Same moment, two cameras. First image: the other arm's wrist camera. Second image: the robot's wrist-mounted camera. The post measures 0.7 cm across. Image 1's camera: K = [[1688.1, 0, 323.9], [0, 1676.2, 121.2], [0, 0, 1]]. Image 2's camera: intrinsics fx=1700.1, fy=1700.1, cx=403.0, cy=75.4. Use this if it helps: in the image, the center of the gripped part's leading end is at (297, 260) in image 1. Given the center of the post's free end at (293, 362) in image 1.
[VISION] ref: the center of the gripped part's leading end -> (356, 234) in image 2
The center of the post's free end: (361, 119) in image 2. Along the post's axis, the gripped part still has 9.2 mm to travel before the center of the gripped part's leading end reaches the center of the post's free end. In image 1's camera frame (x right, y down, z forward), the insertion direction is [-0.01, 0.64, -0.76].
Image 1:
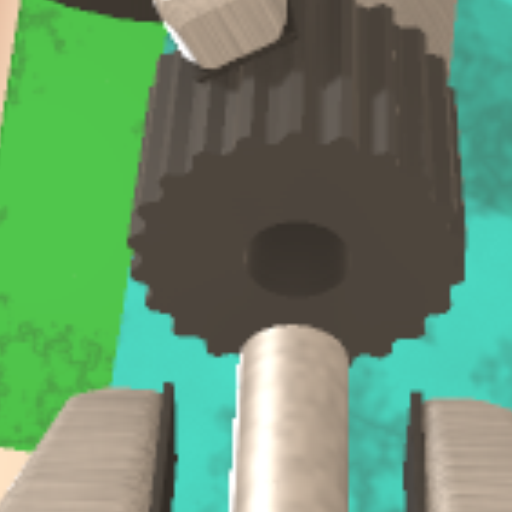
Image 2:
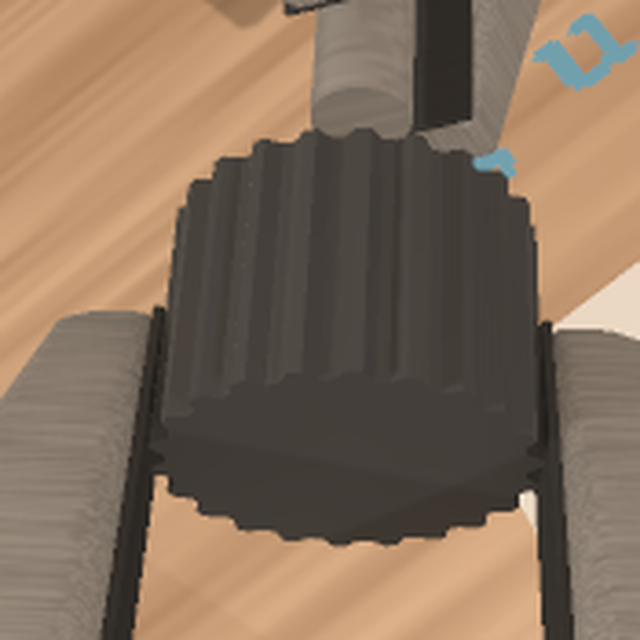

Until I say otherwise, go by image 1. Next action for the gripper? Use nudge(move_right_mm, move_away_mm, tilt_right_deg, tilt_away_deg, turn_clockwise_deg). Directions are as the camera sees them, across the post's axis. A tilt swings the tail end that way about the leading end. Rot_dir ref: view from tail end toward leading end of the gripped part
nudge(0.0, 0.0, 0, 0, 0)
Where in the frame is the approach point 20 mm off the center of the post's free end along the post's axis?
(300, 156)
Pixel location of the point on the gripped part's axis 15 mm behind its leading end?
(302, 118)
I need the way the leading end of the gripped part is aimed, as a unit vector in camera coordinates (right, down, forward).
[-0.01, 0.64, -0.76]
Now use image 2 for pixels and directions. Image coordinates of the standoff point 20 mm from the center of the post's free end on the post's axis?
(350, 384)
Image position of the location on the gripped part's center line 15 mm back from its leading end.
(347, 448)
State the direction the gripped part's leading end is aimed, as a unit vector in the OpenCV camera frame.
[0.02, -0.78, 0.62]
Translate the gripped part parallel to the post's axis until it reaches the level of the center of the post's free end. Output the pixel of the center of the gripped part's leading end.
(361, 119)
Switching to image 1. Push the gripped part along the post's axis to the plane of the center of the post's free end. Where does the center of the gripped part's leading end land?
(293, 362)
